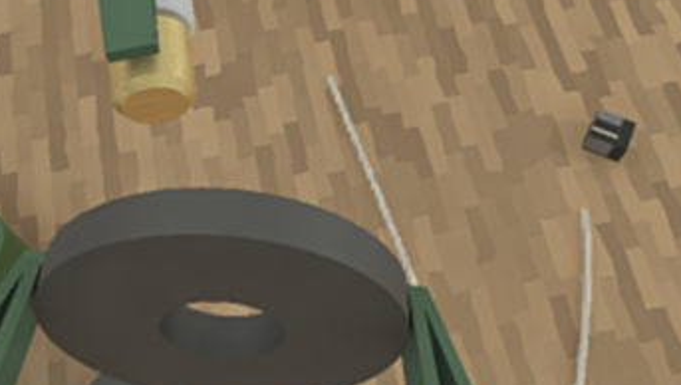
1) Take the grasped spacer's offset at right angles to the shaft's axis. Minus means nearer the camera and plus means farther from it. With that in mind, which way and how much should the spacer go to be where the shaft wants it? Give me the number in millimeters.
+4.2 mm

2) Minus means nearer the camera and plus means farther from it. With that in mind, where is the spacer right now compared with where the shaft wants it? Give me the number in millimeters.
-4.2 mm

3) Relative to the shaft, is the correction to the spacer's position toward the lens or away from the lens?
Away from the lens

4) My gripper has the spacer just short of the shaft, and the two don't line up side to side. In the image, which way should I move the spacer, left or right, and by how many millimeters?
Left, 8.2 mm

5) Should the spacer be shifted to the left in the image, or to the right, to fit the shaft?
It should be shifted to the left.

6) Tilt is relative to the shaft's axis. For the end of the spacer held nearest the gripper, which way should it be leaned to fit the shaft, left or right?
right

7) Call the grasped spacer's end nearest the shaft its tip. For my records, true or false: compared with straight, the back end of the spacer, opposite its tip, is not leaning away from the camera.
True

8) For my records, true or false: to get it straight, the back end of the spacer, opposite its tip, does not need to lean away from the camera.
False
